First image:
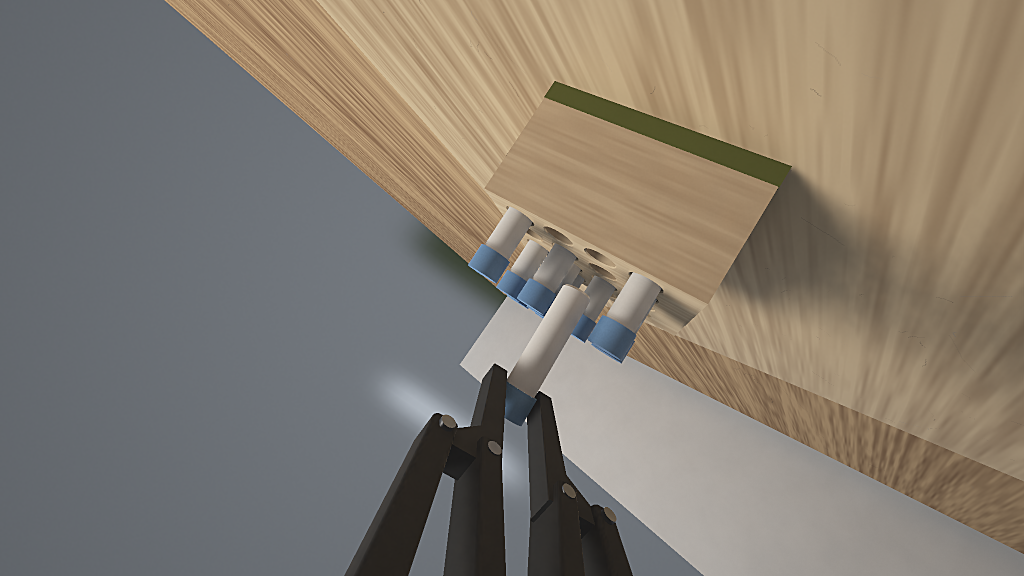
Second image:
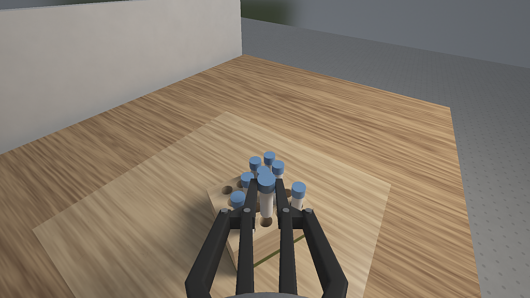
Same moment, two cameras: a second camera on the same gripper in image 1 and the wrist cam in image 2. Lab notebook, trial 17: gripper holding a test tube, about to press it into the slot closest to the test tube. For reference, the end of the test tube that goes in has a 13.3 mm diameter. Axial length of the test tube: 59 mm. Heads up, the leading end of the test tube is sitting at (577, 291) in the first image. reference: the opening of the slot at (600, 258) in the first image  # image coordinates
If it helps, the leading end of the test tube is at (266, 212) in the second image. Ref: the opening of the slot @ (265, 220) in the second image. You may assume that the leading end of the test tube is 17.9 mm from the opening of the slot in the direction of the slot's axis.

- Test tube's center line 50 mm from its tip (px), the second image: (266, 184)
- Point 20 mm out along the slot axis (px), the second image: (265, 210)
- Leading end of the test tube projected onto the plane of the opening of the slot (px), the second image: (266, 222)
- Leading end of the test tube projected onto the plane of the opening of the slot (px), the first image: (599, 256)
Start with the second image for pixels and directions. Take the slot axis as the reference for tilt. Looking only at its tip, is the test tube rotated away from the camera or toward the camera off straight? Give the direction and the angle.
Away from the camera, 6.1°
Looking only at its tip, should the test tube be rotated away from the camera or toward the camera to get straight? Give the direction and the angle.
Toward the camera, 6.1°
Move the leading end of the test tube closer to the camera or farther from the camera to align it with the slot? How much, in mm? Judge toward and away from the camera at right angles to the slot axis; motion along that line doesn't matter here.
Farther, 1.5 mm
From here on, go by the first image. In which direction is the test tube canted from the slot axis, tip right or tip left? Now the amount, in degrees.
Left, 1.7°
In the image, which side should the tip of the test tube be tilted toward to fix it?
Right
